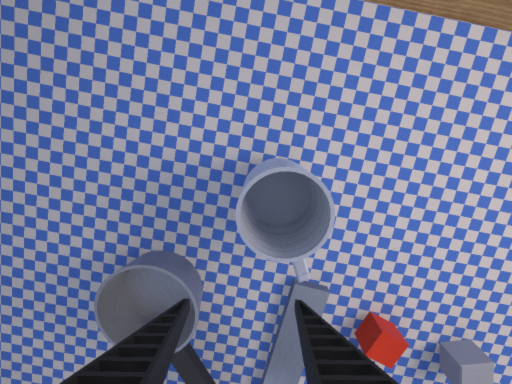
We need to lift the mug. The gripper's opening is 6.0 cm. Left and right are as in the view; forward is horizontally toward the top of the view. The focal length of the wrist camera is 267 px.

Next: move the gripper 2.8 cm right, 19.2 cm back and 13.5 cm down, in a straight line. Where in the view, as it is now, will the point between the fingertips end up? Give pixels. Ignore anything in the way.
[274, 378]

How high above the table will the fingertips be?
2.6 cm

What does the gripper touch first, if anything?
Nothing

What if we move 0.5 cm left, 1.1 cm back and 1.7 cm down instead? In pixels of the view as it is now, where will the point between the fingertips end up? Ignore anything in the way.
[235, 304]

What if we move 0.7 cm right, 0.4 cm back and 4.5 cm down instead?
[256, 272]
